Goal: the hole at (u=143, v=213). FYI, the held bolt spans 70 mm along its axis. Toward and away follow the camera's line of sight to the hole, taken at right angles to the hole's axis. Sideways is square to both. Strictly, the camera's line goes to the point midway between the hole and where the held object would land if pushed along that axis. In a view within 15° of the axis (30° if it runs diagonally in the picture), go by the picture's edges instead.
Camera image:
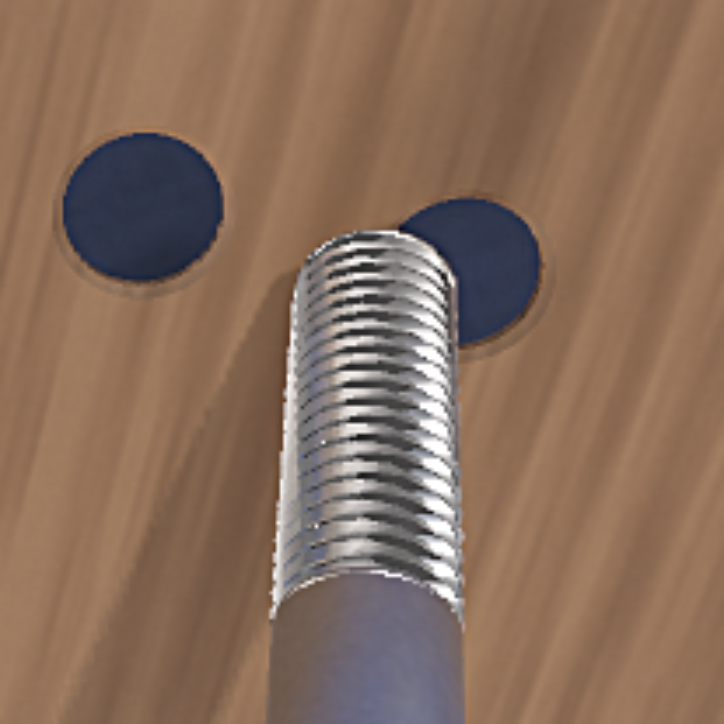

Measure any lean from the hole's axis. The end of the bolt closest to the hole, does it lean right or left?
It leans right.
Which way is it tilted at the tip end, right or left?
right
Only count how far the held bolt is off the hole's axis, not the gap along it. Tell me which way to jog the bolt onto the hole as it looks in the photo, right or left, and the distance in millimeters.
Left, 14.7 millimeters
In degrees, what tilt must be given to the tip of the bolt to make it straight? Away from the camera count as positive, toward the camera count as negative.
+14°
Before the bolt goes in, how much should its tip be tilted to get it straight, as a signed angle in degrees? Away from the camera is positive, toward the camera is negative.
+14°
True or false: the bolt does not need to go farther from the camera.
True
